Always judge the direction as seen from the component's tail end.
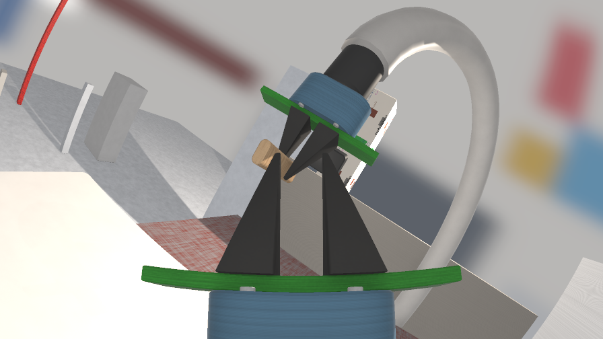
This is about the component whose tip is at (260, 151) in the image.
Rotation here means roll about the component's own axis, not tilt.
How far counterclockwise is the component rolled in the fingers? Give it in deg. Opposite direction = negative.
-6
